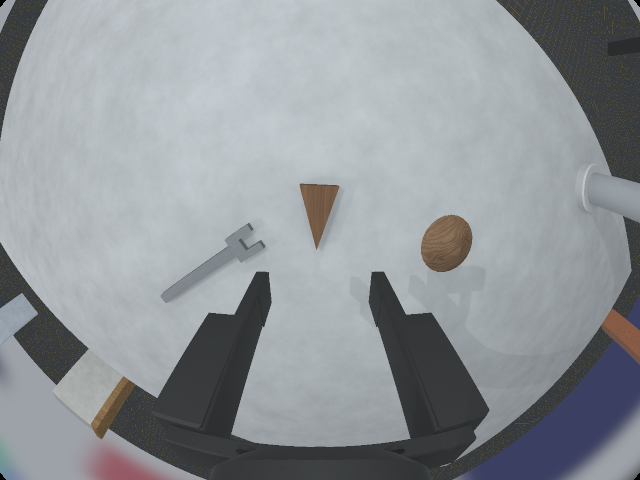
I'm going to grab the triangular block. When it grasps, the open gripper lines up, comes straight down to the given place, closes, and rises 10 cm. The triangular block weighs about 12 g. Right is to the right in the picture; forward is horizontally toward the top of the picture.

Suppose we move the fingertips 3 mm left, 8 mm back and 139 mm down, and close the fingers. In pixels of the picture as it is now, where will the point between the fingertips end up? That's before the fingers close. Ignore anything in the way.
(317, 232)

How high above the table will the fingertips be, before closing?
3 mm

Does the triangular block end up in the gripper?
Yes

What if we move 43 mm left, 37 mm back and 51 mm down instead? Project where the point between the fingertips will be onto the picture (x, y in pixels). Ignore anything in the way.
(269, 295)

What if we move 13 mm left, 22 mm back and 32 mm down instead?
(303, 292)
